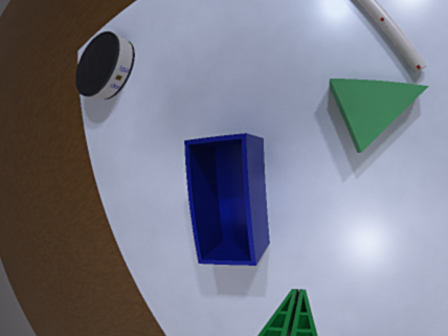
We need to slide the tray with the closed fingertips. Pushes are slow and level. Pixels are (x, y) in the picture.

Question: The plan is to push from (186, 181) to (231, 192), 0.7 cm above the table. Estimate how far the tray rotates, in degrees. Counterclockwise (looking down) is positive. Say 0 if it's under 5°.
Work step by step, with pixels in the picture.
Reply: In the picture, it goes mostly right.
The center of mass is at (231, 196). Projected to the push's height, it's at (237, 194).
The push's line passes through the center of mass.
Pushing right, through the center of mass, slides it with almost no turn.
Answer: 0
